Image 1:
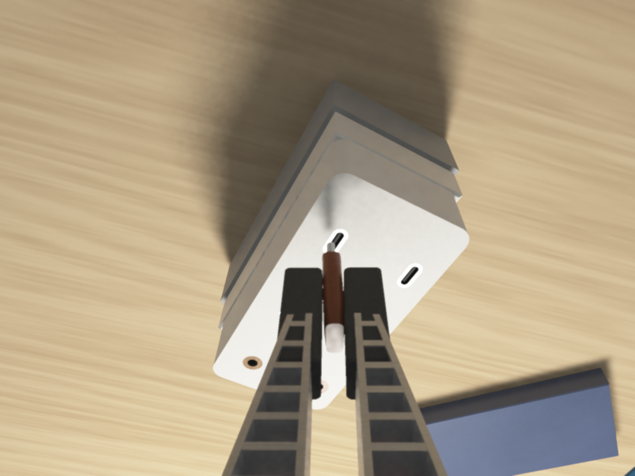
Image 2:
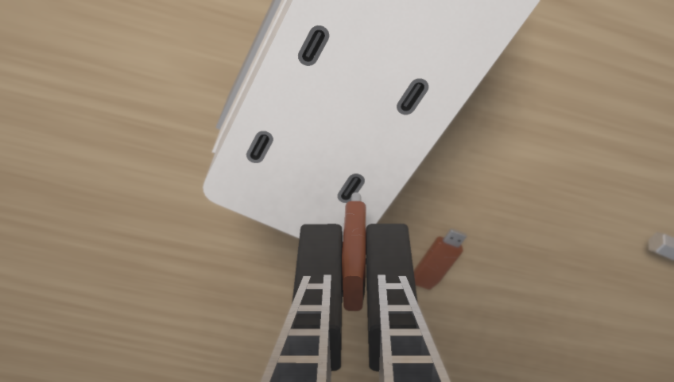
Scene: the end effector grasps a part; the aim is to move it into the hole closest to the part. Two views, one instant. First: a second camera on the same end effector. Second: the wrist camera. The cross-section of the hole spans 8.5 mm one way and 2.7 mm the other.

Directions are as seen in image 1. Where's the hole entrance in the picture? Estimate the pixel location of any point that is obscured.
(335, 242)
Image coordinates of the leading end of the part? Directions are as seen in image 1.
(330, 252)
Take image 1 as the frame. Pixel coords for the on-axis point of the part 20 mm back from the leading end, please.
(332, 299)
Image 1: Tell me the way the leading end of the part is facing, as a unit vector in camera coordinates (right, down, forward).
[-0.01, -0.60, 0.80]
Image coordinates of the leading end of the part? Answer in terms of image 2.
(356, 204)
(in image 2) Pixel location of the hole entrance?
(350, 188)
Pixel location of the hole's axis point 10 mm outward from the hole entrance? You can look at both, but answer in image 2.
(350, 210)
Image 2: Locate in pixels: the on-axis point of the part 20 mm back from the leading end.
(354, 253)
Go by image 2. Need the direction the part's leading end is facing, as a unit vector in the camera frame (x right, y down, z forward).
[0.05, -0.55, 0.83]
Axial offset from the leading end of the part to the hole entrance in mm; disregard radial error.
6.4 mm
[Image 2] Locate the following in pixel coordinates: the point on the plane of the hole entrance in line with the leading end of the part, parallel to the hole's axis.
(356, 191)
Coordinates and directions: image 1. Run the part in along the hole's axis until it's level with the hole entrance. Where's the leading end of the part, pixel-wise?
(330, 240)
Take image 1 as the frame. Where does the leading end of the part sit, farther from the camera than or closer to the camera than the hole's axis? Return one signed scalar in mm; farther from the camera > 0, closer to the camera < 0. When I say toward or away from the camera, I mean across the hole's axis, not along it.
-0.9
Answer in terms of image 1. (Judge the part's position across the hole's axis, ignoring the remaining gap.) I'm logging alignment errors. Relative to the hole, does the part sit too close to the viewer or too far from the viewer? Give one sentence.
It sits too close to the viewer.
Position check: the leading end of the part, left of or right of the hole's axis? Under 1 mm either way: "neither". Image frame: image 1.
Left
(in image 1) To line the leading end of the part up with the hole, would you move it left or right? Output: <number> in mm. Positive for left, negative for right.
-1.4
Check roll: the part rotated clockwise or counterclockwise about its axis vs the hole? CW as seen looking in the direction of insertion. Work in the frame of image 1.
Counterclockwise
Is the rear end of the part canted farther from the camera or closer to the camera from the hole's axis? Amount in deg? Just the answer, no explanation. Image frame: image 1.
1.8° farther
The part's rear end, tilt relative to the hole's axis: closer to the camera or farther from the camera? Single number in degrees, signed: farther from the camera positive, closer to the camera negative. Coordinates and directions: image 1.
1.8
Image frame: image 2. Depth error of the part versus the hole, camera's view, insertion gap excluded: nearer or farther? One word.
farther
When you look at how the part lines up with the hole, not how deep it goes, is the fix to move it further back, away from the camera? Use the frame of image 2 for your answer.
No
